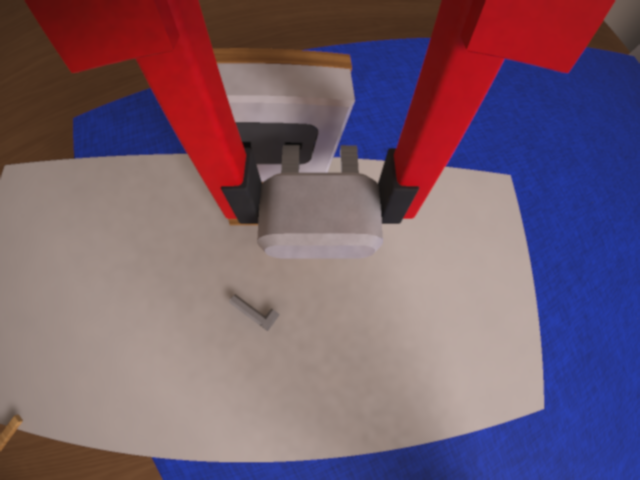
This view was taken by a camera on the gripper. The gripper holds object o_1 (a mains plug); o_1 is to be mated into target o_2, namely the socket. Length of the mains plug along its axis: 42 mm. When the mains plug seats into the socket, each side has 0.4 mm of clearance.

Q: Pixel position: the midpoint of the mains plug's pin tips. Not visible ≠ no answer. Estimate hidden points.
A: x=319, y=147
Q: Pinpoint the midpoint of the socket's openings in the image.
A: x=268, y=145
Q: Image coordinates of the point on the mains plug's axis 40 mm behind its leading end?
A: x=319, y=245
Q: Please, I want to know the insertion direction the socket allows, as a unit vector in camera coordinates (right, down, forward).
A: [-0.06, -0.95, 0.30]
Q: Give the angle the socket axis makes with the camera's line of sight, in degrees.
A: 56°
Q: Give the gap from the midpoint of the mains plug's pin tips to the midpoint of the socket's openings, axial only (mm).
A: 10.1 mm
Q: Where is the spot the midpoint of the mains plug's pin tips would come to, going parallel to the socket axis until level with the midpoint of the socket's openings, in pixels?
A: x=318, y=126
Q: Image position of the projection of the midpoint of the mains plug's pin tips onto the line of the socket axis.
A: x=267, y=165
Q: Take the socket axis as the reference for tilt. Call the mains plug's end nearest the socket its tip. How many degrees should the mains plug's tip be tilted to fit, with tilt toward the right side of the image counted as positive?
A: -3°
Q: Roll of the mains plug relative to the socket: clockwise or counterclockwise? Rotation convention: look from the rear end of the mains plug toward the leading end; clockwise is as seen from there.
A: Counterclockwise
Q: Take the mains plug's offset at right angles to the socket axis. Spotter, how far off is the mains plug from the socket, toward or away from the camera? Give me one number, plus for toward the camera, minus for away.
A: +12.7 mm
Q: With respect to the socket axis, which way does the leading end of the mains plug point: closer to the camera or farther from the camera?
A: Farther
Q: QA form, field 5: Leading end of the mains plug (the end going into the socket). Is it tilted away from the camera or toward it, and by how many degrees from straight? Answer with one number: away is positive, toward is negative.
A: 3°
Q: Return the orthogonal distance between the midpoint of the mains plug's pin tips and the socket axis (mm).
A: 24.6 mm
